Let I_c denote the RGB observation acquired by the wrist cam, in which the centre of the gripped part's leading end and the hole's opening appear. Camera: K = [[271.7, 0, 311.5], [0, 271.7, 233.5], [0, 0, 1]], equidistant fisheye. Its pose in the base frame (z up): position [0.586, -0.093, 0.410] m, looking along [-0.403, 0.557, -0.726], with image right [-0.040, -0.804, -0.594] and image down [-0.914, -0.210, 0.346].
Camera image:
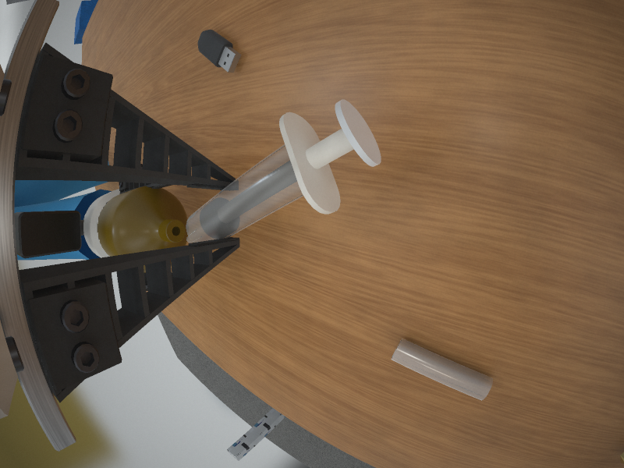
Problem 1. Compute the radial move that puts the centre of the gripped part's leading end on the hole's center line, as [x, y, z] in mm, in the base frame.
[1.7, 0.5, -4.1]
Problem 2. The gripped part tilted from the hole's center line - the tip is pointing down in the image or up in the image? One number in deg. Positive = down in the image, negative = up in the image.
+21.2
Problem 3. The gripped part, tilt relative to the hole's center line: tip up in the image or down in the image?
Down
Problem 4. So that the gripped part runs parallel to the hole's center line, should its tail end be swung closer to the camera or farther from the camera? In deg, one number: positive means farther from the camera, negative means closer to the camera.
+2.3
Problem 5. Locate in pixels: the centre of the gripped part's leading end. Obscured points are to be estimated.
[189, 239]
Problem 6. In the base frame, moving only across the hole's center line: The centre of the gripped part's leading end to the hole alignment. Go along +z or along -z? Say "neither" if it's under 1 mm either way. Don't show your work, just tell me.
-z
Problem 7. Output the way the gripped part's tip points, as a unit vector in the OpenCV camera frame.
[-0.77, 0.33, 0.54]
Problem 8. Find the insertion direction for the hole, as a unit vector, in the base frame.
[-0.16, 0.98, 0.06]
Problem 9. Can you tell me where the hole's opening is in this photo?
[176, 231]
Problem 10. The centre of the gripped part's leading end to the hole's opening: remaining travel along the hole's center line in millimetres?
19.0 mm
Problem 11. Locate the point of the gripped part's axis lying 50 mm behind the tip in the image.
[271, 184]
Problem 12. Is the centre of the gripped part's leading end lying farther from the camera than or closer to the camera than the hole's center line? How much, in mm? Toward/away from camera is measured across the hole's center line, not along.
Closer, 3.0 mm
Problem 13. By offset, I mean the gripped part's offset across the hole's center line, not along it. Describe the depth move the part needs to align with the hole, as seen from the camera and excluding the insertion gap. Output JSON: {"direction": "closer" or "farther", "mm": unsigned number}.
{"direction": "farther", "mm": 3.0}
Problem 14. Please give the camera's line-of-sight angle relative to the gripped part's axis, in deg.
33.7 deg
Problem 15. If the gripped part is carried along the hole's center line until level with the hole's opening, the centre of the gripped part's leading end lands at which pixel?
[170, 237]
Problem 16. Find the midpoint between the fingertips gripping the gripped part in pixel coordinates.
[234, 213]
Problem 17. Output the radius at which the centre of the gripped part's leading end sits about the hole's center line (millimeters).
4.4 mm
